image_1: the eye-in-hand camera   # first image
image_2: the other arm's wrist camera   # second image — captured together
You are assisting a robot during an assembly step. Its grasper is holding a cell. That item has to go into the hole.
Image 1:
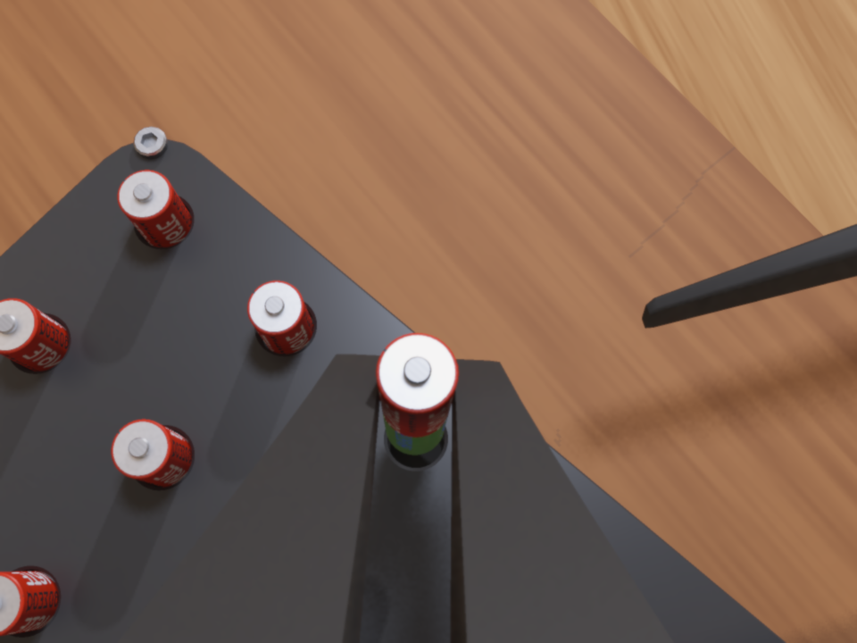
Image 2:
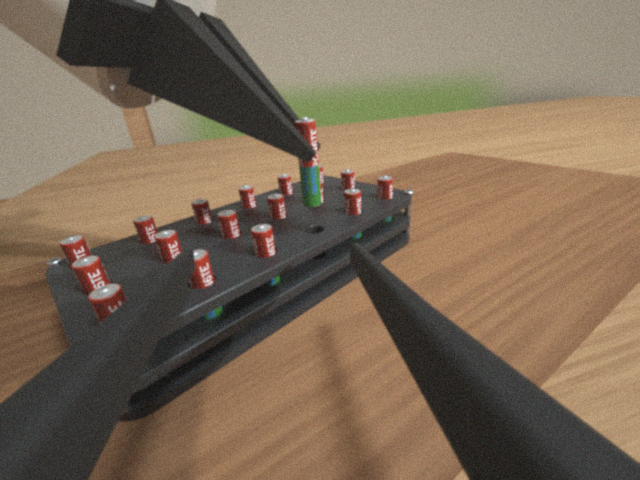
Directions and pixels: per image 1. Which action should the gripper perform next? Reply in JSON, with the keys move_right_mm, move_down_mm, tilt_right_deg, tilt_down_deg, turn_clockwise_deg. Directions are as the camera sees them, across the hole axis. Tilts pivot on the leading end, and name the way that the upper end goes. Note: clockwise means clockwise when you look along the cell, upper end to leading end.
{"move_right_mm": 0.2, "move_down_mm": 0.2, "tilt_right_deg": 0, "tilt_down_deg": 0, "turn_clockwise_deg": 0}
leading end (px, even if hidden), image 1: (414, 425)
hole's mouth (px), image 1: (415, 438)
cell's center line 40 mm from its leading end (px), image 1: (417, 378)
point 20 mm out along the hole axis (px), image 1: (416, 422)
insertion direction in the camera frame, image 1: [-0.02, 0.27, 0.96]
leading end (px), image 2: (312, 204)
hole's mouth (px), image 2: (314, 229)
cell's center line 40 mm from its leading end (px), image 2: (305, 129)
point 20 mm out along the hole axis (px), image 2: (311, 196)
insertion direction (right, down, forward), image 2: [0.07, 0.89, 0.44]
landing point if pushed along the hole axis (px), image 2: (314, 229)
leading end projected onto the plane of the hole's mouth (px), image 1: (414, 437)

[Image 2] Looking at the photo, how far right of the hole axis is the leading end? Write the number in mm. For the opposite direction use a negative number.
0

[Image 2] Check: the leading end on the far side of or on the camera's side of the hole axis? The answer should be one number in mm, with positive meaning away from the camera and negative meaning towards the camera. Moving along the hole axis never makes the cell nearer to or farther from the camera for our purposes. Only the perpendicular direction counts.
0
